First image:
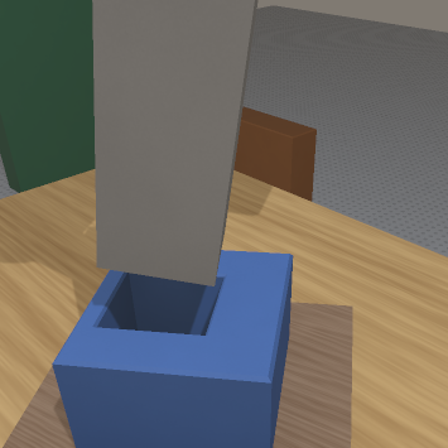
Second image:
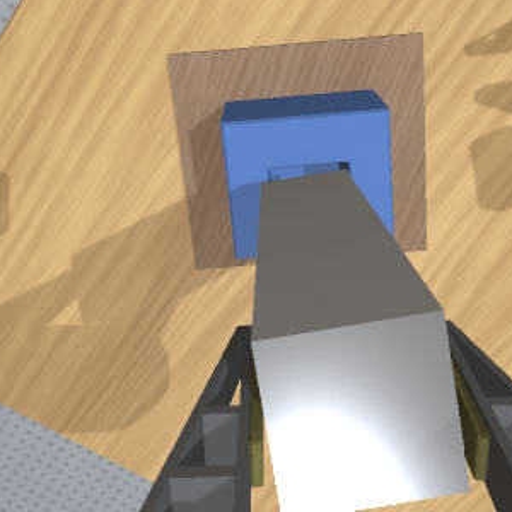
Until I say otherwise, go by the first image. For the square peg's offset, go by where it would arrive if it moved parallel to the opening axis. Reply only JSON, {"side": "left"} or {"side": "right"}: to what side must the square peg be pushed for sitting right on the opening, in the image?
{"side": "left"}

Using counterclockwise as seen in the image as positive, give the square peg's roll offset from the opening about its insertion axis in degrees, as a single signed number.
5

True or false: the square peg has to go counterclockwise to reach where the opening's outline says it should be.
False.

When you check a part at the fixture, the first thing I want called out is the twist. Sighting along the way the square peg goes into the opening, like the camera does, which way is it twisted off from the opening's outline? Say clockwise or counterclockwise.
counterclockwise

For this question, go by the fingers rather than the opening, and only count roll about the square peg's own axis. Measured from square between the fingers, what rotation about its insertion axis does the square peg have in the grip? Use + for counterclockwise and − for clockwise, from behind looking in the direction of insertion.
8°

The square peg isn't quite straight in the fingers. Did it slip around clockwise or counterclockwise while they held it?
It slipped around counterclockwise, 8 degrees.

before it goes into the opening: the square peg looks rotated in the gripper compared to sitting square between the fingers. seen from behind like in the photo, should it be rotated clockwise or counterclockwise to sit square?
clockwise

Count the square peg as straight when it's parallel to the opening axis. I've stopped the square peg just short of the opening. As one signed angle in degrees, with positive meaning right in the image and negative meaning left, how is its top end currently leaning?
9°

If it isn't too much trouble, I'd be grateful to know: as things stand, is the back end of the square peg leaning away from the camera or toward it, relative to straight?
Toward

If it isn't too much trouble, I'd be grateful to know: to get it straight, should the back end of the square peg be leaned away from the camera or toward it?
Away

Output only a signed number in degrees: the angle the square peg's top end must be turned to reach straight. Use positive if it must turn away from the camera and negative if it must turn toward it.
3
